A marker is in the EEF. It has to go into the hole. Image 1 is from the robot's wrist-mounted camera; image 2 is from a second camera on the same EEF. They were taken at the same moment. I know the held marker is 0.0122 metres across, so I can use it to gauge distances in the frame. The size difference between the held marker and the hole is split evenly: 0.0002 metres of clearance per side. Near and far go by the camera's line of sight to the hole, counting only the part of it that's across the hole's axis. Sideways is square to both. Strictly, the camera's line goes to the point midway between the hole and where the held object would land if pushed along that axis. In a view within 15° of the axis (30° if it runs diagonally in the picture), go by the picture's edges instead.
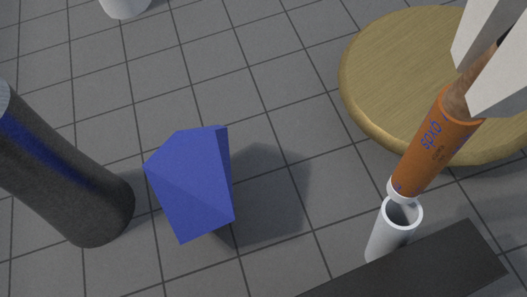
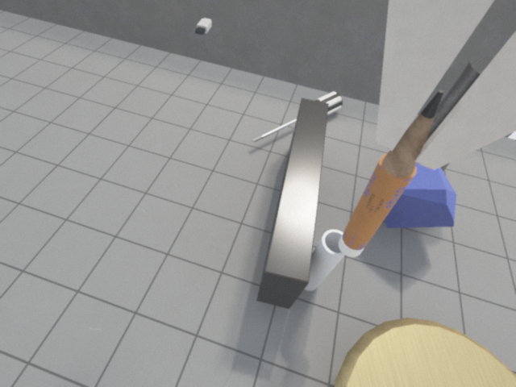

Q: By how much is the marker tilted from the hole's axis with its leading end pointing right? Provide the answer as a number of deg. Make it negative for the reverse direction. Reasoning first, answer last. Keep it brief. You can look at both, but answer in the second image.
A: Leading end at (349, 246)
50 mm back along its center line: (383, 190)
If it were straight, that would be at (396, 192)
The difference has a component of 11.6 px left
At about 2.82 px/mm, that's 11.6 / 2.82 = 4.1 mm
Its top leans asin(4.1 / 50) = 5° that way, so its leading end points right
=> +5
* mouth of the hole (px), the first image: (402, 210)
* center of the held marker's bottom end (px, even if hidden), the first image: (402, 190)
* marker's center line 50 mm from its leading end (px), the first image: (445, 129)
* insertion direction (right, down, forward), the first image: [0.12, 0.50, 0.86]
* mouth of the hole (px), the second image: (336, 242)
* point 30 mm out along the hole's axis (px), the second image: (356, 214)
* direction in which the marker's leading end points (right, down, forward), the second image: [0.02, 0.59, 0.81]
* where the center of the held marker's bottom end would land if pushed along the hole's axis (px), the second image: (347, 249)
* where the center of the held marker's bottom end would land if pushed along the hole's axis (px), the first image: (400, 194)

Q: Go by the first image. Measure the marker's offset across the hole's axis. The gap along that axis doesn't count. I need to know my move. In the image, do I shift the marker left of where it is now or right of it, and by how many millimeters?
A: Right of it, 3.2 mm

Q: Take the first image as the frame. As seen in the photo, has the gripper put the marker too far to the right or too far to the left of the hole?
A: It has put it too far to the left.
